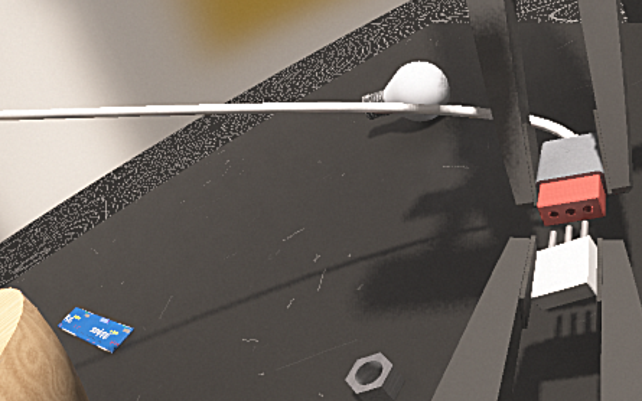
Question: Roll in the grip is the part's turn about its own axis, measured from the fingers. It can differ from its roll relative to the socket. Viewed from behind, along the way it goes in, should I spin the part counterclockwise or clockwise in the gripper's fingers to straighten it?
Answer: clockwise
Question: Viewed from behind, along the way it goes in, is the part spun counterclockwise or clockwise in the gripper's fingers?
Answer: counterclockwise
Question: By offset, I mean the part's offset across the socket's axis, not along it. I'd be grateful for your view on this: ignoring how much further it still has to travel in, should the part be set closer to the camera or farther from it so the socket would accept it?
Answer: closer
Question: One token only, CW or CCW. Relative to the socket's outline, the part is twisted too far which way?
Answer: CCW
